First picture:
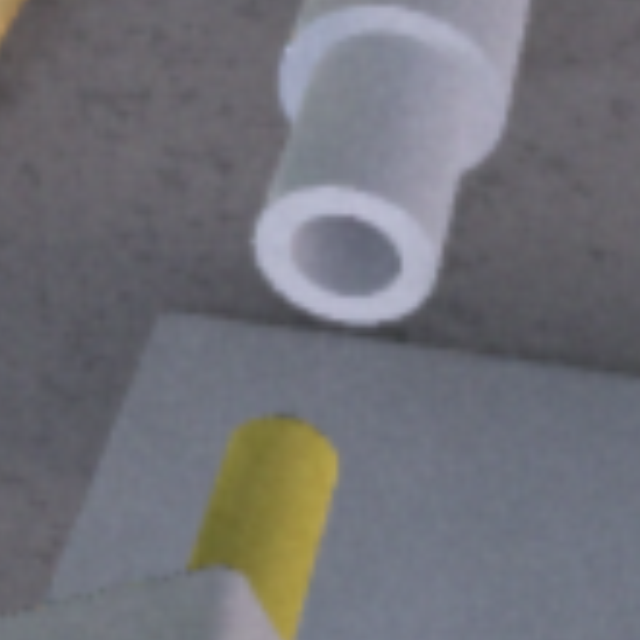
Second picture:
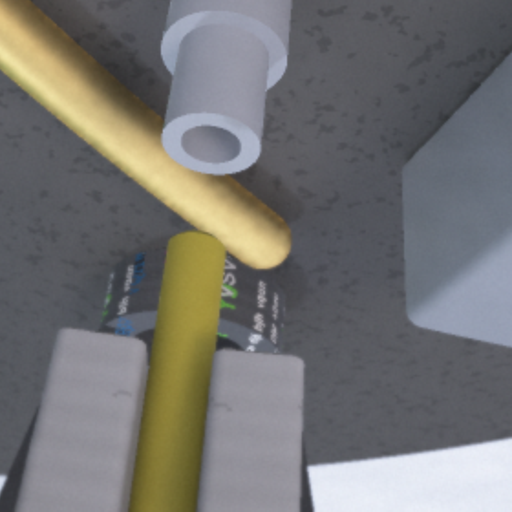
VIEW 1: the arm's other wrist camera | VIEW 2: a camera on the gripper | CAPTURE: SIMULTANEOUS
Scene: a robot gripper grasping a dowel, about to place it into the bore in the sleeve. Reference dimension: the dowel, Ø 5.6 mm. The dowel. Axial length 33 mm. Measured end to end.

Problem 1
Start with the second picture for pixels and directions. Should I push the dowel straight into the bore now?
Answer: Yes. It's lined up and straight, so push it straight in.
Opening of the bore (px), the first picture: x=344, y=256
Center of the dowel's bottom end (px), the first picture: x=287, y=441
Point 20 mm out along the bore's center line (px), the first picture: x=245, y=594
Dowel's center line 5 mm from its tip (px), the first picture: x=260, y=532
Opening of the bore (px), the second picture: x=210, y=144
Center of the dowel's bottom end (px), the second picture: x=198, y=240
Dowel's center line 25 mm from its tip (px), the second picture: x=166, y=484
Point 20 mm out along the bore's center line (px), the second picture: x=188, y=312
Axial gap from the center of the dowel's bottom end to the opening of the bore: 11.8 mm
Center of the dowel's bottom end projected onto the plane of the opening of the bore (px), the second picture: x=211, y=146
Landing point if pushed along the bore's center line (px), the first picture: x=342, y=257
